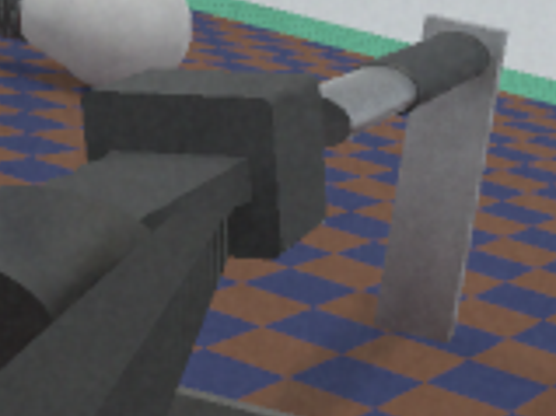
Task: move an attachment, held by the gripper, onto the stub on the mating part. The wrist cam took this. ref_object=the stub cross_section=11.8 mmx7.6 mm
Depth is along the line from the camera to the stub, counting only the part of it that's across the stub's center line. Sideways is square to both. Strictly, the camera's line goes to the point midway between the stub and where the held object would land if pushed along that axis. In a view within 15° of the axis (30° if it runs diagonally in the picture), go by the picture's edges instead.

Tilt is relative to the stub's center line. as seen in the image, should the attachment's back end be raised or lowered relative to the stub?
it should be raised.
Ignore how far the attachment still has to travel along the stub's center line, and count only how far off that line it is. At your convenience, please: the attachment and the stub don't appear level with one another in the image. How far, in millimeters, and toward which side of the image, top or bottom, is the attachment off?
Toward the top, 1.1 mm
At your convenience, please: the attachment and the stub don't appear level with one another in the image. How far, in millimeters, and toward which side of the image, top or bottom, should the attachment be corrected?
Toward the bottom, 1.1 mm
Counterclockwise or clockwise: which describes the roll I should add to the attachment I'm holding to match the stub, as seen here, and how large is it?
Clockwise, 10°.
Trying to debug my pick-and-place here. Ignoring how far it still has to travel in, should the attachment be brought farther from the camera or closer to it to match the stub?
Farther
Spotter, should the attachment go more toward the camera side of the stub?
No
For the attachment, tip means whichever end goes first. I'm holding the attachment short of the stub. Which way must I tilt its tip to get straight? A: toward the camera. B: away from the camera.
B
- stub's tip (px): (312, 120)
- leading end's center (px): (236, 146)
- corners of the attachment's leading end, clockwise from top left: (142, 67), (320, 74), (328, 224), (155, 214)
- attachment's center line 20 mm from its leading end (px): (159, 187)
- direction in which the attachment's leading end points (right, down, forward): [0.18, -0.28, 0.94]
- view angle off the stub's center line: 20°
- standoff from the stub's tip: 31.0 mm
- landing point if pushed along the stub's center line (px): (315, 111)
